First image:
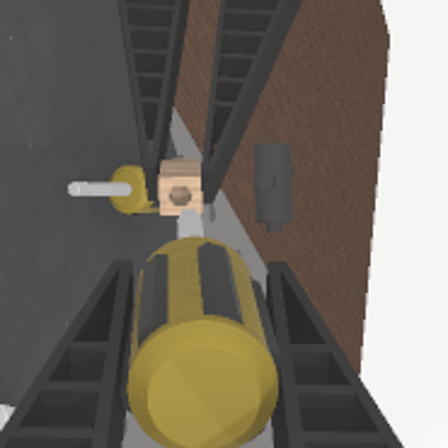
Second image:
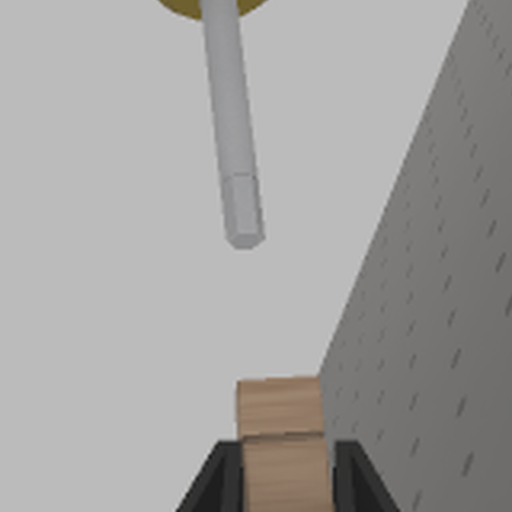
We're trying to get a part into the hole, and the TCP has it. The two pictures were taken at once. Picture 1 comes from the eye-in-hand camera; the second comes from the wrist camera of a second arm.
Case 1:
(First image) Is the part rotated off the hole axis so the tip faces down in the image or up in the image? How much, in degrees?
Up, 1 degree
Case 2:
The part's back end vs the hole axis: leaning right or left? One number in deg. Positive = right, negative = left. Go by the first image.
+1
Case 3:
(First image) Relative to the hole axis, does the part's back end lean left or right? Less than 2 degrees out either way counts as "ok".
ok
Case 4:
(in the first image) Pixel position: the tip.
[189, 218]
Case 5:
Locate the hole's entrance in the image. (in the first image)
[180, 196]
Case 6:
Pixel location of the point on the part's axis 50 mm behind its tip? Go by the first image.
[195, 290]
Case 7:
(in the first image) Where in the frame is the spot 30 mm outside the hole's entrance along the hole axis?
[179, 226]
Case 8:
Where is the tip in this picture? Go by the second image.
[245, 241]
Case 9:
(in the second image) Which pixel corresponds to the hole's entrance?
[276, 391]
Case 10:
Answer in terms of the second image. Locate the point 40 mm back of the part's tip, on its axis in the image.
[221, 27]
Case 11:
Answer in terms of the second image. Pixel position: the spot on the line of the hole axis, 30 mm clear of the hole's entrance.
[258, 210]
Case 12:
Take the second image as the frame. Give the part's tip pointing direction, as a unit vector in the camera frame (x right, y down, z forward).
[0.11, 0.93, -0.35]
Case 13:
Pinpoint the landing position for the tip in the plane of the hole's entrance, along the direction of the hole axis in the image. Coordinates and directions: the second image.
[259, 392]
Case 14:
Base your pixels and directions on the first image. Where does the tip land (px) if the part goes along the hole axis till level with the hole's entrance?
[188, 195]
